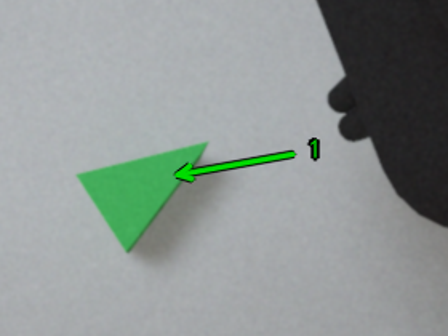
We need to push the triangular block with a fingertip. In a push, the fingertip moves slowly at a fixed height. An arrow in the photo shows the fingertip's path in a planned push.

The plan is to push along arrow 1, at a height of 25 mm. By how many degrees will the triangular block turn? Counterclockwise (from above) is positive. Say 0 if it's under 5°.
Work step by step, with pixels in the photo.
The push goes from (292, 154) to (178, 174).
In the photo, it goes mostly left.
The center of mass is at (137, 194).
The push's line passes above the center of mass.
Pushing left, above the center of mass, turns it counterclockwise.
Answer: 29
